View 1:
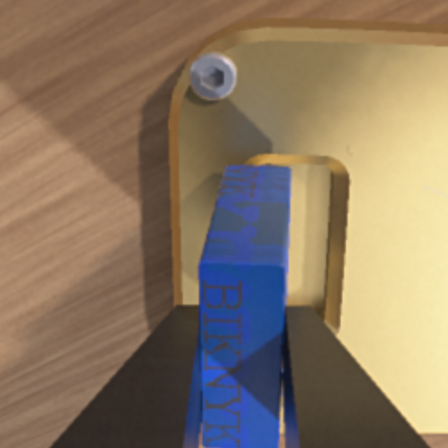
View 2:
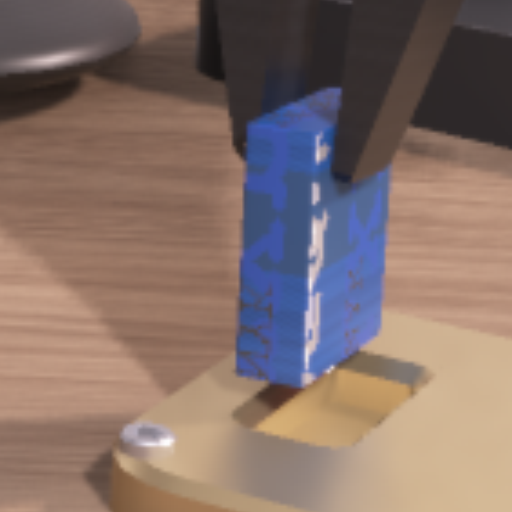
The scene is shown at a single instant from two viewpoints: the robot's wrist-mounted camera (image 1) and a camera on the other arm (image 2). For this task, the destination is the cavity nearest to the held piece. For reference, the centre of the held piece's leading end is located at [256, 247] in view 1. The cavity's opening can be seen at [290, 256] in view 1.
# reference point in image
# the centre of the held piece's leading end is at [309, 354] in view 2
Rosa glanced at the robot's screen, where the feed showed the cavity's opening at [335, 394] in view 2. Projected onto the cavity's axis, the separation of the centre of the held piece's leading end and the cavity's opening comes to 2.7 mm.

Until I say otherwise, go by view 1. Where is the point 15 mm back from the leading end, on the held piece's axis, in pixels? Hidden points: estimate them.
[248, 306]
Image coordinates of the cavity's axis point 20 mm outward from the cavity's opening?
[295, 341]
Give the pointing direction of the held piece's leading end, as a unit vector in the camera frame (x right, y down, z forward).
[0.06, -0.41, 0.91]
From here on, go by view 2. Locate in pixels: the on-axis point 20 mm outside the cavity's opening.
[353, 211]
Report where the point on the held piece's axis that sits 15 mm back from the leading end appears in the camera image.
[317, 216]
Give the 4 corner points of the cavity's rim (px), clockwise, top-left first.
[244, 419], [335, 351], [420, 371], [336, 442]
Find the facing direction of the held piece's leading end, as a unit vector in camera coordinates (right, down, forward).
[-0.03, 0.95, 0.30]
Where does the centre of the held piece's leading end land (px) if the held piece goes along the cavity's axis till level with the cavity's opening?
[307, 377]
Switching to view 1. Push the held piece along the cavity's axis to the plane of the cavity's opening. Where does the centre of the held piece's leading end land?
[257, 238]
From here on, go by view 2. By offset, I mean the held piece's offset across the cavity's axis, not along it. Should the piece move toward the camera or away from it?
toward
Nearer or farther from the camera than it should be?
farther
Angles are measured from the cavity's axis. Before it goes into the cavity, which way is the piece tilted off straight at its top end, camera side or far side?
Far side
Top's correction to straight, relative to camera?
2° toward the camera.
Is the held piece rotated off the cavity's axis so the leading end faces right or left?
right
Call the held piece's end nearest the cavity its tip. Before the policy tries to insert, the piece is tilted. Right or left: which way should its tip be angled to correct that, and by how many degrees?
Left, 2 degrees
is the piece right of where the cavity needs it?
no
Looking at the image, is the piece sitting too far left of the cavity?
Yes
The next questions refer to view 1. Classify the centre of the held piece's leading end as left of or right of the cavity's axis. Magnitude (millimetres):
4.3 mm left
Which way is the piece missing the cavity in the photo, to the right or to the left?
It's missing it to the left.
